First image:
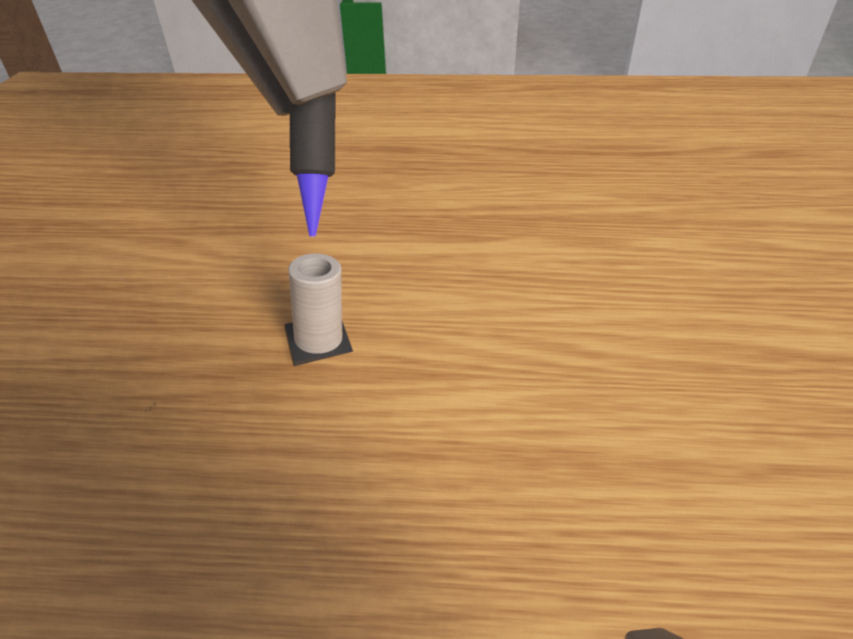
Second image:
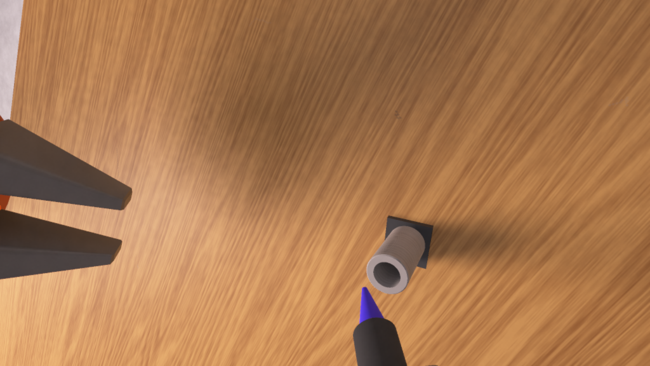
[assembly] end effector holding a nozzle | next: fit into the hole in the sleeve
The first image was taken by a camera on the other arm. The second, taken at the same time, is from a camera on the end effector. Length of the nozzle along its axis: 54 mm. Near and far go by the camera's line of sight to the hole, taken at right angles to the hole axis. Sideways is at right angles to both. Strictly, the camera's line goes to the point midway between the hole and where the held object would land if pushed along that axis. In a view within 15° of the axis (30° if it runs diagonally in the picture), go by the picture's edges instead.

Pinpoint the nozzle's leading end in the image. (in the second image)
[364, 288]
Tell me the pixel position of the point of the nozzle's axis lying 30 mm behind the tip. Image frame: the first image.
[312, 129]
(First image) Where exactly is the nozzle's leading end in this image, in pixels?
[312, 236]
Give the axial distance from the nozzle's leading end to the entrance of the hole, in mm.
13.5 mm
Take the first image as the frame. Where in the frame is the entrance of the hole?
[314, 267]
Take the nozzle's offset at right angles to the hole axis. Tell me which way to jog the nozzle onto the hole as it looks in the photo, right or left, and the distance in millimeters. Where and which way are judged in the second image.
Right, 3.7 millimeters
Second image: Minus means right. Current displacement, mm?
3.7 mm
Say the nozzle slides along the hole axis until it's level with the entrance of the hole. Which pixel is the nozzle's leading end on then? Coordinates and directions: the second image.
[377, 270]
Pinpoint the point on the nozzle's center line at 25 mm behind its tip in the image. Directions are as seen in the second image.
[379, 354]
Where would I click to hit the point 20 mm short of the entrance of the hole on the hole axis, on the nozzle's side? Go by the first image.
[312, 210]
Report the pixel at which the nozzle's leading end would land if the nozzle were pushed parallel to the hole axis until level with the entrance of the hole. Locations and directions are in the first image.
[314, 274]
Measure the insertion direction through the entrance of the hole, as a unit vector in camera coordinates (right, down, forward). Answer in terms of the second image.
[0.45, -0.25, 0.85]
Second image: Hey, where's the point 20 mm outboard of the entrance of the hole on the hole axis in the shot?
[367, 305]
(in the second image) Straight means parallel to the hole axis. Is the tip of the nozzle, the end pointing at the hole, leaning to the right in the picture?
No
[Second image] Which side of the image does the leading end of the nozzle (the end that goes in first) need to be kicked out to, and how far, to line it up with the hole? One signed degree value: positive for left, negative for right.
-31°
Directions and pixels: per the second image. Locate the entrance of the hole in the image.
[386, 274]
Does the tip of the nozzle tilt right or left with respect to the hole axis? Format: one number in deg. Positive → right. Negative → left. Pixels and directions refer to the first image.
-3
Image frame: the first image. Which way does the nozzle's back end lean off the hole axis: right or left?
Right
